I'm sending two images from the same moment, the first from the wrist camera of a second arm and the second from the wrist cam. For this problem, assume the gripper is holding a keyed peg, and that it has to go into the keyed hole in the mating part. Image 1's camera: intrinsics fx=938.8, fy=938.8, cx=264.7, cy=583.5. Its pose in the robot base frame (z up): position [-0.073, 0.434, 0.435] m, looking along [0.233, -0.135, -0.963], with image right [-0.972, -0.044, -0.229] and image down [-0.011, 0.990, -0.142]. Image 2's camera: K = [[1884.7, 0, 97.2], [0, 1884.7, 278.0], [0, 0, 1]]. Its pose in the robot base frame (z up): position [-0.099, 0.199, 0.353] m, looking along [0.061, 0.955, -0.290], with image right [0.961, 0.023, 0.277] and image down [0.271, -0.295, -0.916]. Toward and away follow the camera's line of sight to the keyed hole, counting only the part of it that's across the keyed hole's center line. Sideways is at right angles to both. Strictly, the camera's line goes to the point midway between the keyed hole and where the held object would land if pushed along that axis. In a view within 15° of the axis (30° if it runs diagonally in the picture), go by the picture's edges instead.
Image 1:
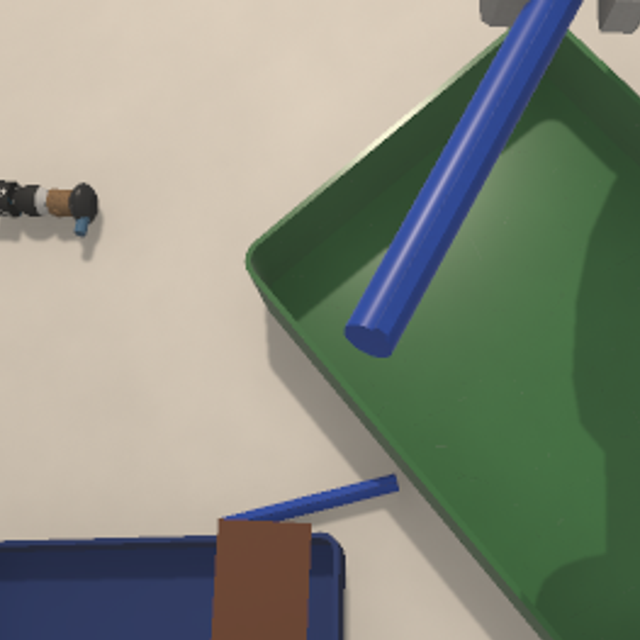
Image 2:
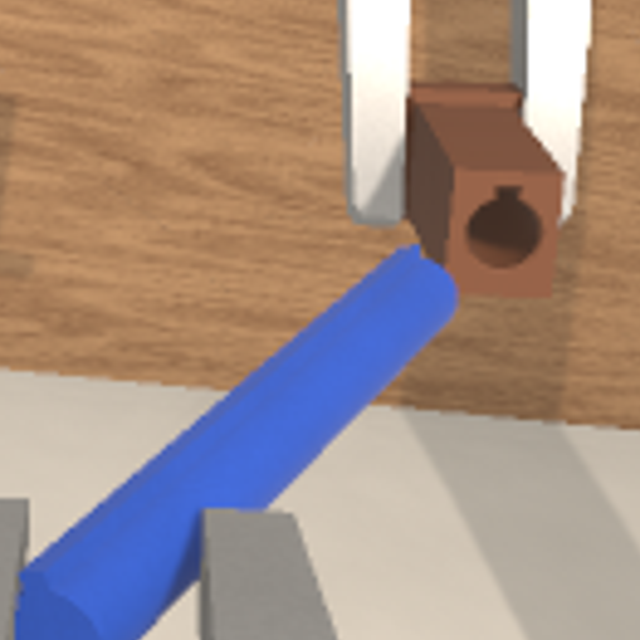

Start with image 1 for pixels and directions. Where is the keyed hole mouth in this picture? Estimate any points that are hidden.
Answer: (264, 532)

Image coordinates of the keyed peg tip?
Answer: (367, 341)

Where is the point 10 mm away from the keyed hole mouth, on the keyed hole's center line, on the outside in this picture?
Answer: (267, 464)

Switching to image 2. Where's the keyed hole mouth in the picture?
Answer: (503, 234)

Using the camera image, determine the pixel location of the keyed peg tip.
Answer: (419, 294)

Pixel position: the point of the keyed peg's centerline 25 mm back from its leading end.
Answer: (333, 377)

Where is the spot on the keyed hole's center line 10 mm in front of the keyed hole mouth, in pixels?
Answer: (519, 261)

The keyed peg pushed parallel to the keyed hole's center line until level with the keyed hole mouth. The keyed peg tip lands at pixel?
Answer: (386, 214)

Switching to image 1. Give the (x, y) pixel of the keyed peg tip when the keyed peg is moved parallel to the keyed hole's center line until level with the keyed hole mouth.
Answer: (361, 534)

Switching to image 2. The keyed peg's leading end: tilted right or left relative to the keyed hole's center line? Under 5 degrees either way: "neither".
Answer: Right

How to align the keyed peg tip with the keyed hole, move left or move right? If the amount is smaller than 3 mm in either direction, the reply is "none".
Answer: Right

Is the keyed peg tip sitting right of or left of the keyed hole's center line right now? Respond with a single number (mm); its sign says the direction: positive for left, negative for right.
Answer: 10.8

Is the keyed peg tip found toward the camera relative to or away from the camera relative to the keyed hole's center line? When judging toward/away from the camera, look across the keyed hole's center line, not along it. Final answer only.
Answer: Toward

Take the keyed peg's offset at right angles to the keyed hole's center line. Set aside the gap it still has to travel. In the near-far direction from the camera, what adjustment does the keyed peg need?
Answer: Move it farther from the camera.

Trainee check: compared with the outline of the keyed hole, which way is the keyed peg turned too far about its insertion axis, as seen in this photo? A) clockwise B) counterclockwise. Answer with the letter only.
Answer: B

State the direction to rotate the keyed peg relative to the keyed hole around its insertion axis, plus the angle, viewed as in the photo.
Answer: clockwise, 18°

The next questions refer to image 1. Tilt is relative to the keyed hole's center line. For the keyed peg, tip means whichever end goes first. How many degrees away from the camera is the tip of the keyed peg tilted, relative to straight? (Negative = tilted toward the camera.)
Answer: -3°

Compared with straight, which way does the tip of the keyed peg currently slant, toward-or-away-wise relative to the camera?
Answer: Toward the camera
